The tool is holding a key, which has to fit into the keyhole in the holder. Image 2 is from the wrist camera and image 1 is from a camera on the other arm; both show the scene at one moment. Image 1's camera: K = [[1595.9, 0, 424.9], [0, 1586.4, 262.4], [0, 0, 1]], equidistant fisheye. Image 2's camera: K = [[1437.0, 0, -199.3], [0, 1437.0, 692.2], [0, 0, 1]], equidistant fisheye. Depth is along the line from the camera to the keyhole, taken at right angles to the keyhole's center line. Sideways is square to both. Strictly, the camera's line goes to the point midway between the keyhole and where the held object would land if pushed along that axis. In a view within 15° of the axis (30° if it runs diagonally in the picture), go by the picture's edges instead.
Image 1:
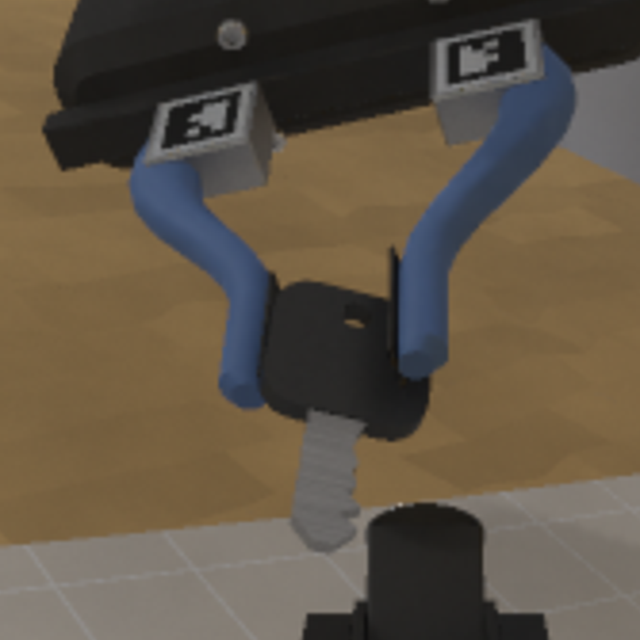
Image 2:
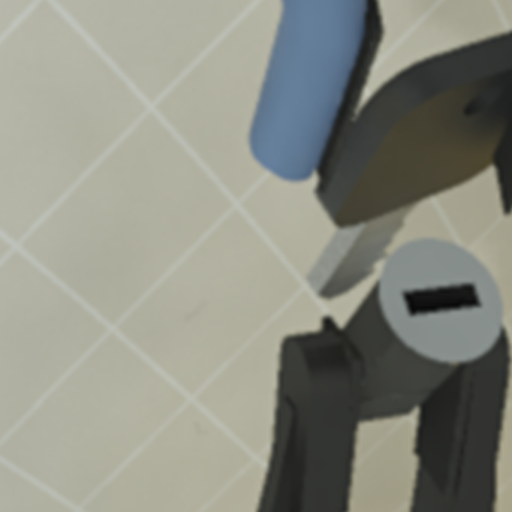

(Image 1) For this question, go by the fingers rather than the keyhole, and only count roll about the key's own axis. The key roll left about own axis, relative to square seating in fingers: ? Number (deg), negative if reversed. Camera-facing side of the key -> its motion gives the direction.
-30
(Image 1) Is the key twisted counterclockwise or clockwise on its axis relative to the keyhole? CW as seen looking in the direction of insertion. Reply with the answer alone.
Counterclockwise
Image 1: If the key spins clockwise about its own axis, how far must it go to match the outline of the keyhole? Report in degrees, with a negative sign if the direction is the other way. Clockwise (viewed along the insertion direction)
15
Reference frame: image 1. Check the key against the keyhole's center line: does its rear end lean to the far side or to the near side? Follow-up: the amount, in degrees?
Far side, 3°
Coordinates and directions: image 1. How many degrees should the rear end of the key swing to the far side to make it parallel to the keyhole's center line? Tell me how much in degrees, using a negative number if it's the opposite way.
-3
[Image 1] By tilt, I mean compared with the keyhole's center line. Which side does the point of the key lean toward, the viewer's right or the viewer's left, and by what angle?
The viewer's left, 4°
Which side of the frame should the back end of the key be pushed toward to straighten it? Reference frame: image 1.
Left
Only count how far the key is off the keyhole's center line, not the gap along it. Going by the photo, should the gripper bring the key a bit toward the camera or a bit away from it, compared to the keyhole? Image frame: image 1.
A bit toward the camera, 3.1 mm.
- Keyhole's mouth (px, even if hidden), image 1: (425, 537)
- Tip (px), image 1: (321, 547)
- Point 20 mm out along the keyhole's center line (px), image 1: (425, 398)
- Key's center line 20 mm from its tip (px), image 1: (340, 416)
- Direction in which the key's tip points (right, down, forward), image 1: [-0.07, 0.69, -0.72]
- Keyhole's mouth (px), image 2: (441, 299)
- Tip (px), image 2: (332, 288)
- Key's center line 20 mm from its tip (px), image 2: (403, 185)
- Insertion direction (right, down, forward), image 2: [0.06, 0.14, 0.99]
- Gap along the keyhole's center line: 0.3 mm
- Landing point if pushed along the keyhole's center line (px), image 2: (331, 289)
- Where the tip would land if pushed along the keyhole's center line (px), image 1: (321, 549)
